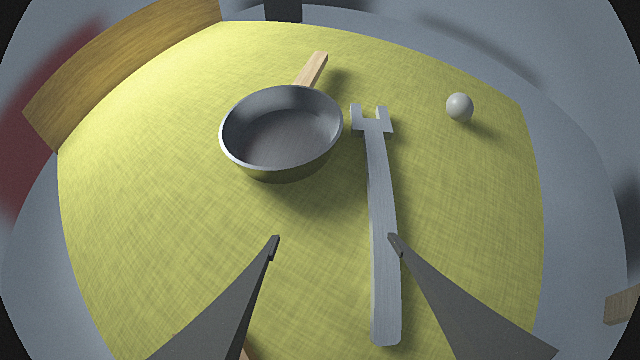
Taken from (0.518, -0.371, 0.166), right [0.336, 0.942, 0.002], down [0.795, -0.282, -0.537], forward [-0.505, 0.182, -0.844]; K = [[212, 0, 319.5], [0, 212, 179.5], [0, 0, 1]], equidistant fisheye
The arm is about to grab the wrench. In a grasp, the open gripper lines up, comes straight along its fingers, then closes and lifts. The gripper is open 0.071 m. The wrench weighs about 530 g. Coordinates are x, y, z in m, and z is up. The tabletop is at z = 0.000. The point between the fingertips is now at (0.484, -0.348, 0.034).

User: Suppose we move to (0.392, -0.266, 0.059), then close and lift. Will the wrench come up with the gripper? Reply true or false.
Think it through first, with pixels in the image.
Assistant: Open fingertips: (343, 96) and (418, 101)
Their height above the table: 0.059 m
Way in: clear.
Between the pads: nothing. They close 0.065 m to the side of it.
Answer: false
